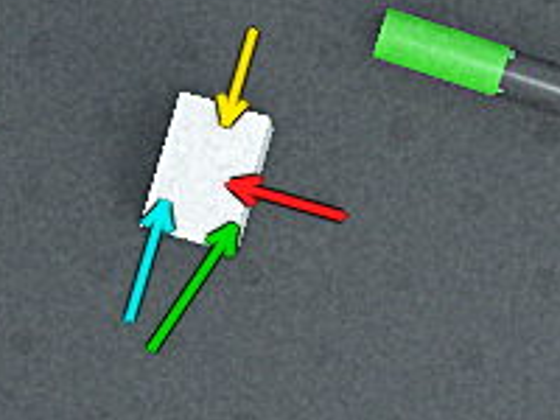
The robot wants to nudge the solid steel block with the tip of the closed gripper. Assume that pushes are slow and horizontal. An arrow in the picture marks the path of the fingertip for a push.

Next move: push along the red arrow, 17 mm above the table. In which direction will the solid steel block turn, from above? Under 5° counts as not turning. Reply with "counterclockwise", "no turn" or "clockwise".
no turn
